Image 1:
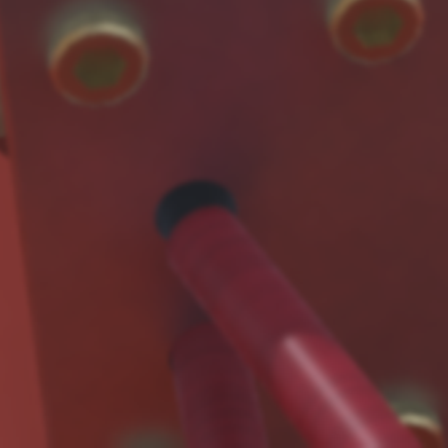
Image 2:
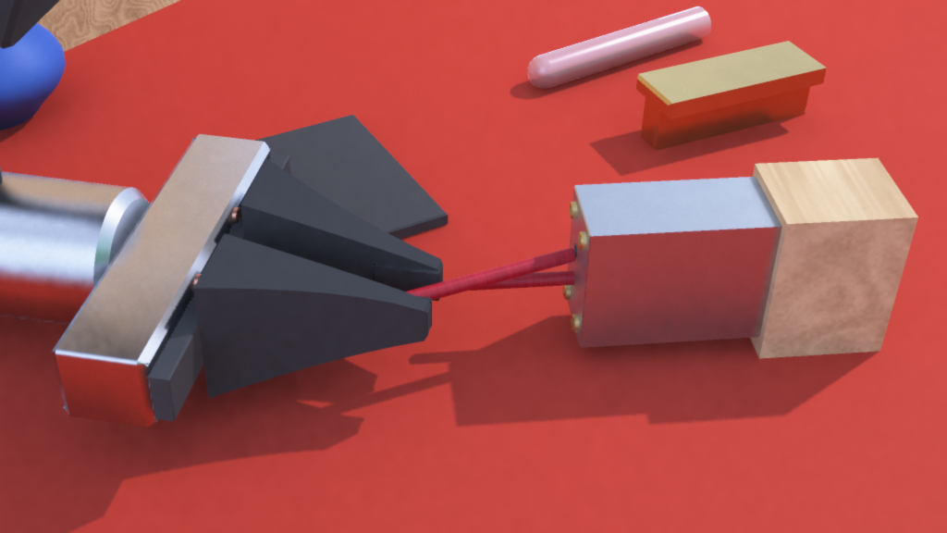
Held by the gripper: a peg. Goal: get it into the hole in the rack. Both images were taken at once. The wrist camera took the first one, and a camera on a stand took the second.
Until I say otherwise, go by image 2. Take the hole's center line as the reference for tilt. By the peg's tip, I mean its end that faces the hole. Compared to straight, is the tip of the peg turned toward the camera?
No

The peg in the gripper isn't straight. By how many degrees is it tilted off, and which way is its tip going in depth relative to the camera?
14°, tip away from the camera

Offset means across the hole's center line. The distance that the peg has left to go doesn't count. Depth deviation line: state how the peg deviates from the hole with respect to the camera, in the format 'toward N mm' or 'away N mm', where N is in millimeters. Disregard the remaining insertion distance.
away 0.7 mm

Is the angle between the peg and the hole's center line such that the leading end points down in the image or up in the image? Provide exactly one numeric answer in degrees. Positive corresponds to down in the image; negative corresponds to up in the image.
-11
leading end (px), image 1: (199, 237)
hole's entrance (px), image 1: (195, 213)
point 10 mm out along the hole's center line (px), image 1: (216, 319)
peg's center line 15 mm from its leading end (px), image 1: (314, 382)
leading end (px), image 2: (573, 254)
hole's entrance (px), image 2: (575, 251)
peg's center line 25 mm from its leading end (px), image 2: (499, 274)
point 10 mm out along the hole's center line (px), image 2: (543, 252)
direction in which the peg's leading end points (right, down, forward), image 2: [0.91, -0.24, 0.32]
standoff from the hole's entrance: 0.7 mm
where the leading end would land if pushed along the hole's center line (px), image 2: (575, 254)
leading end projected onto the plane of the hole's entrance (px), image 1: (198, 230)

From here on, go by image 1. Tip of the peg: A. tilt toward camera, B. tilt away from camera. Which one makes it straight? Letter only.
B
